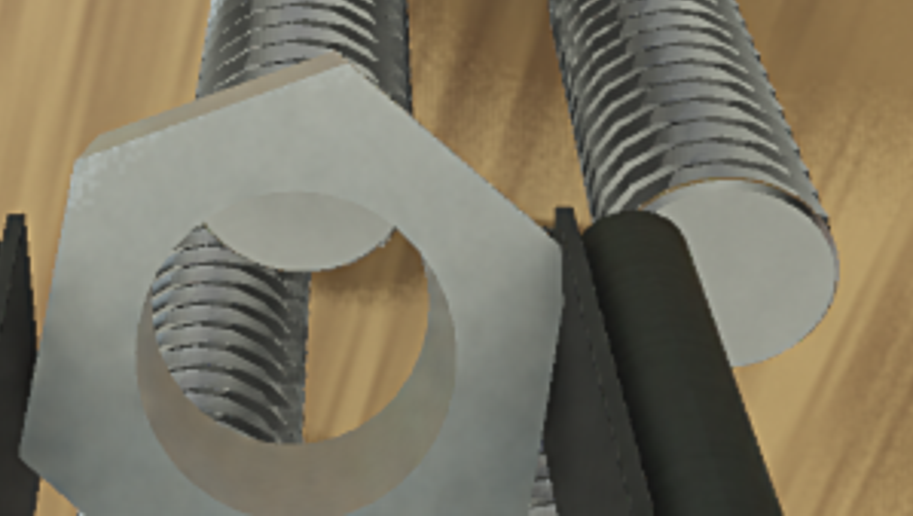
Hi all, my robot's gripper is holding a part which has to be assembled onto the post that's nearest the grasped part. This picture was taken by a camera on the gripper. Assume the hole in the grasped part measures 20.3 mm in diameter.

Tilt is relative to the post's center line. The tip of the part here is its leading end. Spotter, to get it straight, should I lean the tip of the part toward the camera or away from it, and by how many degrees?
Toward the camera, 27.8°

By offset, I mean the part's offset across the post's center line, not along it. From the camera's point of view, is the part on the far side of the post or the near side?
The near side

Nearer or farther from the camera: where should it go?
farther

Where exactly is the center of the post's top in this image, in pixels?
(298, 181)

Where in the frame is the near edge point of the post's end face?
(304, 87)

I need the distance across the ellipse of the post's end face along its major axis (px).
218

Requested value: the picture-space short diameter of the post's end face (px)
182

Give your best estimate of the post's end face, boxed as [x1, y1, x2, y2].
[190, 87, 407, 270]

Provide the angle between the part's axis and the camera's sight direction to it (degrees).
11.1

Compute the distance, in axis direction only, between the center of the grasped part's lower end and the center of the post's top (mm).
17.0

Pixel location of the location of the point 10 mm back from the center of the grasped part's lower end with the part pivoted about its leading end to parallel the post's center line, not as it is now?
(283, 397)

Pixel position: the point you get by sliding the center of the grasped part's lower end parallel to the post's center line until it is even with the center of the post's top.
(298, 167)
